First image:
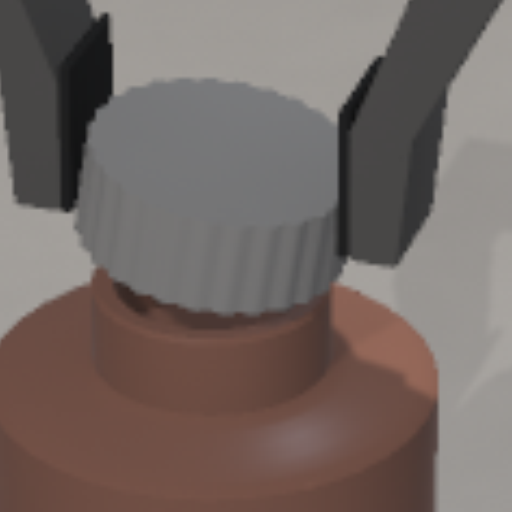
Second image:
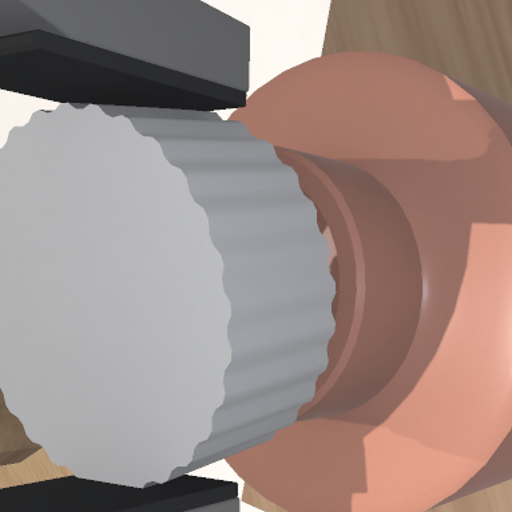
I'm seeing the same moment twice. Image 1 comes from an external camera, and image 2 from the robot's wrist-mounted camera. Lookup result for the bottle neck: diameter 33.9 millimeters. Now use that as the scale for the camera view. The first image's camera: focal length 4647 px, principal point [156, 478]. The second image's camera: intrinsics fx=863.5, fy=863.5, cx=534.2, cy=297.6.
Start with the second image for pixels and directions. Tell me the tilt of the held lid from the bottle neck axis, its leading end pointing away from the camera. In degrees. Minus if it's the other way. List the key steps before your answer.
Leading end at [200, 283]
10 mm back along its center line: [123, 296]
If it were straight, that would be at [123, 281]
The difference has a component of 0.1 px farther from the camera
At about 6.68 px/mm, that's 0.1 / 6.68 = 0.0 mm
Its rear end leans asin(0.0 / 10) = 0° that way
Final answer: 0

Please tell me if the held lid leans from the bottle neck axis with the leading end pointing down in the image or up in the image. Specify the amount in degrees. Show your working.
Leading end at [200, 283]
10 mm back along its center line: [123, 296]
If it were straight, that would be at [123, 281]
The difference has a component of 15.3 px down in the image
At about 9.8 px/mm, that's 15.3 / 9.8 = 1.6 mm
Its rear end leans asin(1.6 / 10) = 9° that way, so its leading end points up in the image
Final answer: 9 deg up

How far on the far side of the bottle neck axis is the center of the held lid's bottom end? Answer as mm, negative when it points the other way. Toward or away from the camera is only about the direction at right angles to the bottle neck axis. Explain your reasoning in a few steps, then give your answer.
The second image: leading end at [200, 283], bottle neck at [247, 285]
The first image: leading end at [210, 236], bottle neck at [211, 279]
Let g be the gap along the axis, d the offset away from the second image's camera, and s the offset downward in the second image
s ≈ 0.0 mm
In the second image it looks 5.0 mm out along the axis: 0.71 g + 0.71 d = 5.0
In the first image it looks 5.9 mm out along the axis: 0.87 g - 0.47 d - 0.17 s = 5.9
Solving: g = 6.9 mm, d = 0.2 mm
Final answer: 0.2

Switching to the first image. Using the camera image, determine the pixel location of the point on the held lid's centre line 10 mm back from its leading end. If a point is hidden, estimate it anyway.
[221, 176]

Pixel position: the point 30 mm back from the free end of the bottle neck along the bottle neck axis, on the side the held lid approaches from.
[210, 88]

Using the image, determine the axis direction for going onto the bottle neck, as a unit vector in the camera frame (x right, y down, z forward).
[0.01, 0.84, 0.54]

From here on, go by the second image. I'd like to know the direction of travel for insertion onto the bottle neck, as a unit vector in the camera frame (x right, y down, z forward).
[0.45, 0.01, 0.89]

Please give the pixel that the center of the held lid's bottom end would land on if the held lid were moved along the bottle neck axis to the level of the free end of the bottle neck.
[246, 285]

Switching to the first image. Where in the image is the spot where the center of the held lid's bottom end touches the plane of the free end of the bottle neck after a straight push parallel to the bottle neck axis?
[211, 279]
